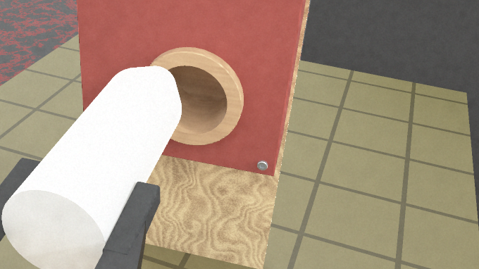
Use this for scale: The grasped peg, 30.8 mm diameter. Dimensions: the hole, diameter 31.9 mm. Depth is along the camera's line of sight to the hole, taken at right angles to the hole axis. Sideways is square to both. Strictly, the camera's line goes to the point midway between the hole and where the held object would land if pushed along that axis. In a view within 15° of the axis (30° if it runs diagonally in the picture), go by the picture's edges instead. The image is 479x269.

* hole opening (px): (189, 101)
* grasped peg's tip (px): (157, 83)
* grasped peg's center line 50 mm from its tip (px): (113, 147)
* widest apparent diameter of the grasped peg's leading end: 38 px
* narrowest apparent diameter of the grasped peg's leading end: 32 px
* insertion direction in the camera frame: [0.26, -0.52, 0.81]
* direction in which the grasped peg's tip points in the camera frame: [0.26, -0.52, 0.81]
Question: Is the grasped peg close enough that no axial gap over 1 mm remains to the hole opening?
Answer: yes
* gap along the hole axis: 0.2 mm
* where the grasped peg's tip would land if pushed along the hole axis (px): (157, 83)
